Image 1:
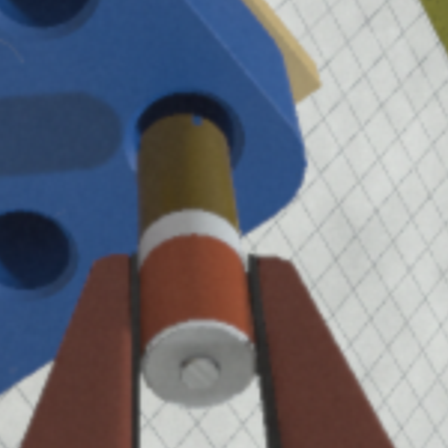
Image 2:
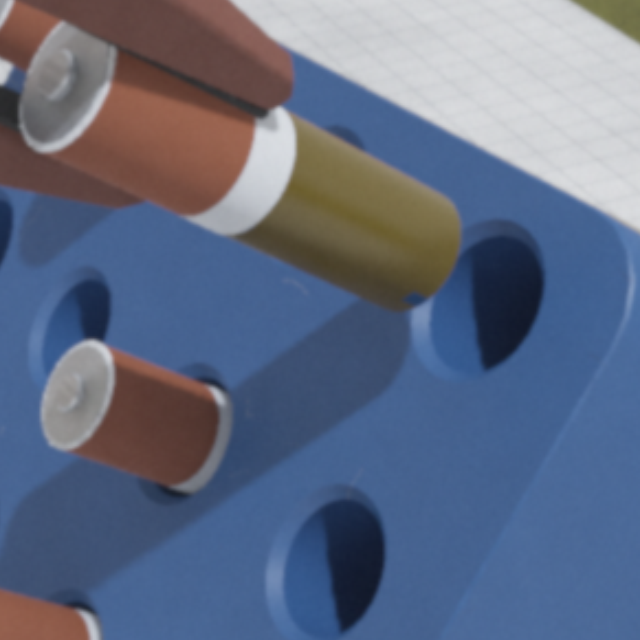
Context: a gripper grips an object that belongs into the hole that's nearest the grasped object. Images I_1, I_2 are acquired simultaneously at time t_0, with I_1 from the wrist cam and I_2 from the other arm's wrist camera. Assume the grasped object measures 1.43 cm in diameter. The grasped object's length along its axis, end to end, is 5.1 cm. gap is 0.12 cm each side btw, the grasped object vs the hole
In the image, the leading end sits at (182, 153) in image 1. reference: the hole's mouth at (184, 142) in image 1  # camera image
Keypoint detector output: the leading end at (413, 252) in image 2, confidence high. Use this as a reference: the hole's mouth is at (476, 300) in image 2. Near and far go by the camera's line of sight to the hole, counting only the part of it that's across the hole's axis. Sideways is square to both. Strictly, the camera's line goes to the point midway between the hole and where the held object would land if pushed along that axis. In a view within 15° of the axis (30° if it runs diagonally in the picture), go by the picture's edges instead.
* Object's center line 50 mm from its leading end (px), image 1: (199, 368)
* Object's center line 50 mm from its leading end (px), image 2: (63, 78)

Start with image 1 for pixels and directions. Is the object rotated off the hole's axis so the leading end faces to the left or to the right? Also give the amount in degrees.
0°
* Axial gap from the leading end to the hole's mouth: 0.93 cm

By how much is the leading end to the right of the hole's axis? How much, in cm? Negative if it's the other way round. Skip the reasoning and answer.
-0.05
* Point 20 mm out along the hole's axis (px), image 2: (356, 239)

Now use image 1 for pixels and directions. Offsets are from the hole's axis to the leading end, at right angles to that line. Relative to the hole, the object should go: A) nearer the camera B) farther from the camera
B

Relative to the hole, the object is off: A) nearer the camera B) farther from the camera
A
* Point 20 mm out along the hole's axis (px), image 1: (189, 208)
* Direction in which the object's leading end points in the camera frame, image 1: [-0.02, -0.60, 0.80]

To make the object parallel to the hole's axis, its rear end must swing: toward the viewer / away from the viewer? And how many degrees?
Toward, 1°
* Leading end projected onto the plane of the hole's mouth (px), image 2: (467, 279)
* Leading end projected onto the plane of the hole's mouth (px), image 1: (180, 125)
